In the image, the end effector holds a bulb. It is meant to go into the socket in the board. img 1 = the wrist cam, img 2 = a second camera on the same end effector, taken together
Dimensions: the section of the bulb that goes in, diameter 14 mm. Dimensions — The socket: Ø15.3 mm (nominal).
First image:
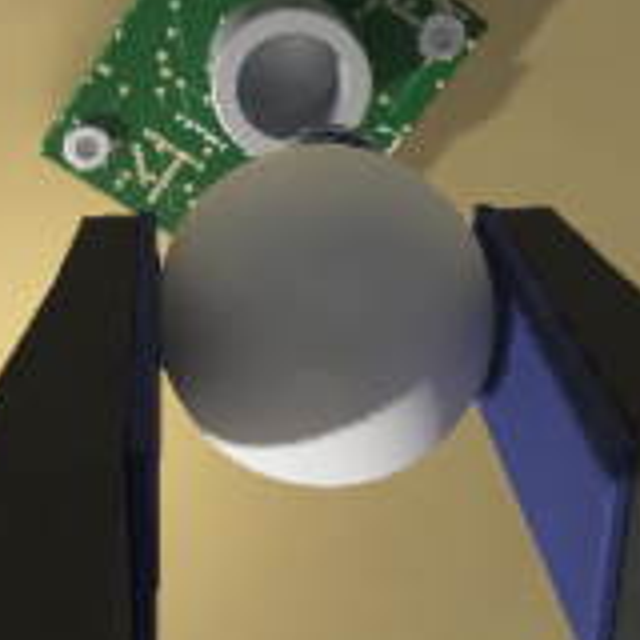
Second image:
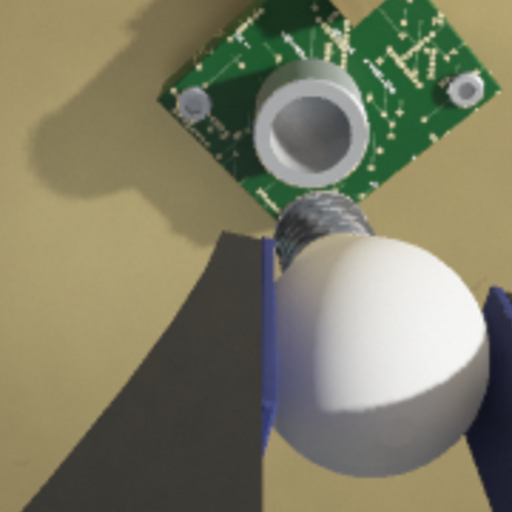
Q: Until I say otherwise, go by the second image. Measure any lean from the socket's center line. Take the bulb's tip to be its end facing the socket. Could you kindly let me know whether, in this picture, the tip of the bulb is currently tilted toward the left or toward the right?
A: The tip is tilted toward the left.
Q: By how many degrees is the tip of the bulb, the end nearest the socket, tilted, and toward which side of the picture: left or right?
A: 8.0° to the left
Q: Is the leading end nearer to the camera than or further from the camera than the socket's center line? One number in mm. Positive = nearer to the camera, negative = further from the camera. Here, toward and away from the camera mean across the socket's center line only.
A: 0.2
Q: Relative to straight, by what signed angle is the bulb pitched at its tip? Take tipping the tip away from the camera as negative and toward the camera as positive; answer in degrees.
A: +2.2°
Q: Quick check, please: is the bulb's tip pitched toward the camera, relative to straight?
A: Yes
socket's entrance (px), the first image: [292, 87]
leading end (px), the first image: [330, 187]
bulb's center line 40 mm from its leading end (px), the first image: [318, 369]
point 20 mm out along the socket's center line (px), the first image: [308, 127]
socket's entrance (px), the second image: [310, 135]
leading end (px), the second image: [319, 232]
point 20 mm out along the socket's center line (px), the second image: [314, 176]
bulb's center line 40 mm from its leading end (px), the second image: [389, 410]
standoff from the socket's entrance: 41.8 mm
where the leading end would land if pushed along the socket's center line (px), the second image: [311, 134]
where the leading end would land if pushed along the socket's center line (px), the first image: [291, 88]
